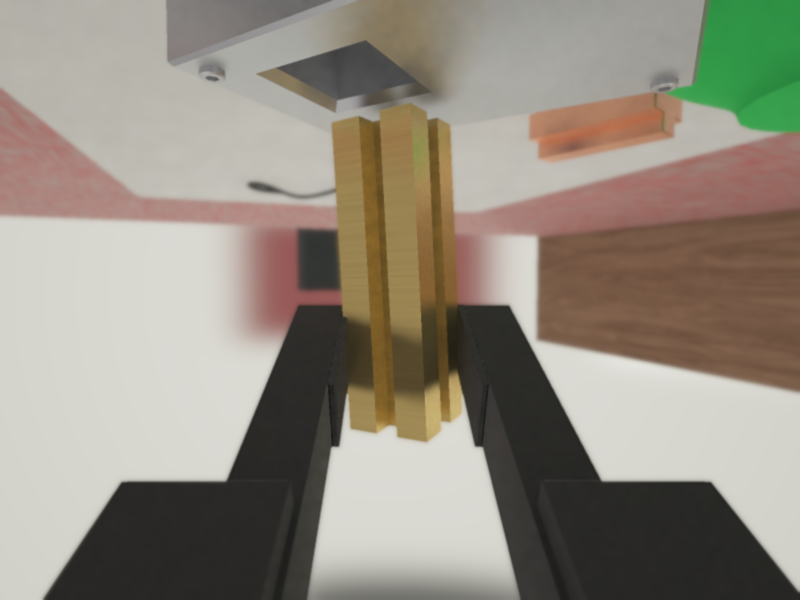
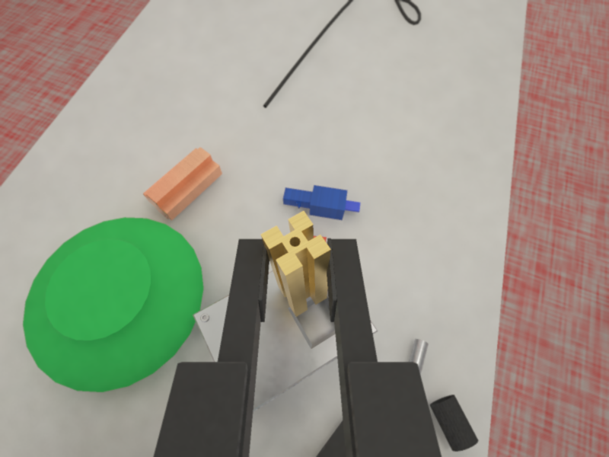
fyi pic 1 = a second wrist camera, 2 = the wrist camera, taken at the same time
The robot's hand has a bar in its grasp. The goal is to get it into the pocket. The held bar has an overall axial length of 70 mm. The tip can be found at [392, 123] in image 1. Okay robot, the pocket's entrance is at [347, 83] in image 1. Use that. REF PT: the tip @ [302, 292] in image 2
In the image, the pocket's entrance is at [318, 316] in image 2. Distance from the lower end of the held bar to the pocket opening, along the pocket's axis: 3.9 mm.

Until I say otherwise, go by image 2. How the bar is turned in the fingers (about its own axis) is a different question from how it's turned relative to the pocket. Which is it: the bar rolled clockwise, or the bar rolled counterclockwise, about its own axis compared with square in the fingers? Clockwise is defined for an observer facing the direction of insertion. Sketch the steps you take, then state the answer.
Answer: Across its tip, its midline runs from [287, 301] to [317, 283]
Square in the fingers, that would run from [284, 292] to [320, 292]
So it's rolled about 31° counterclockwise
Answer: counterclockwise
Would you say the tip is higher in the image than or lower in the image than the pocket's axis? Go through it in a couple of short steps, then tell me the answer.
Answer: Tip at [302, 292], pocket at [318, 316]
Gap along the axis ≈ 3.9 mm
Pushed straight in, it lands at [302, 294]
Its miss has a component of 22.5 px up in the image
Scale that way ≈ 1.77 px/mm
Offset = 22.5 / 1.77 = 12.7 mm
Answer: higher
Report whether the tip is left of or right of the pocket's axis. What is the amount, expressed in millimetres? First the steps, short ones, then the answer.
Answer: Tip at [302, 292], pocket at [318, 316]
Gap along the axis ≈ 3.9 mm
Pushed straight in, it lands at [302, 294]
Its miss has a component of 16.1 px left
Scale that way ≈ 1.76 px/mm
Offset = 16.1 / 1.76 = 9.1 mm
Answer: 9.1 mm left
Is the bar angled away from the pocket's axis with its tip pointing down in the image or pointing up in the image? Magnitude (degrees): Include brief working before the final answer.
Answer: Tip at [302, 292]
50 mm back along its center line: [297, 260]
If it were straight, that would be at [303, 263]
The difference has a component of 3.5 px up in the image
At about 2.17 px/mm, that's 3.5 / 2.17 = 1.6 mm
Its back end leans asin(1.6 / 50) = 2° that way, so its tip points down in the image
Answer: 2 deg down
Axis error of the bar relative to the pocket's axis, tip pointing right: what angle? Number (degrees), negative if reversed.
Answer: +3
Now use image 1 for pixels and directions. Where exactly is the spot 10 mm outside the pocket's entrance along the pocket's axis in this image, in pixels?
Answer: [348, 133]
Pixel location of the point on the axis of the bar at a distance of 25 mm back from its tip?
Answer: [398, 233]
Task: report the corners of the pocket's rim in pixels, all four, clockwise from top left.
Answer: [270, 75], [362, 48], [419, 90], [337, 109]
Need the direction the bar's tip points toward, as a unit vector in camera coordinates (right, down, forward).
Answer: [-0.05, -1.00, -0.07]
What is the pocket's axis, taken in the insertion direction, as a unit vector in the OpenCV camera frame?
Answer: [0.00, -1.00, -0.04]
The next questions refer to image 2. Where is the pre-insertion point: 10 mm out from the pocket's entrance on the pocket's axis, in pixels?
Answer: [319, 313]
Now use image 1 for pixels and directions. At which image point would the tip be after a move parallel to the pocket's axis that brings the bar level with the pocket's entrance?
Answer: [392, 106]
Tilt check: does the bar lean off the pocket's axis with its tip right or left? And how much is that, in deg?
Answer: 3 deg left
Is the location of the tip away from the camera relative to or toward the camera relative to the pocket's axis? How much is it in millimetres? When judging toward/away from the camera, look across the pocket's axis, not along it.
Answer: 12.3 mm away
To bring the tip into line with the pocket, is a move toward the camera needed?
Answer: yes
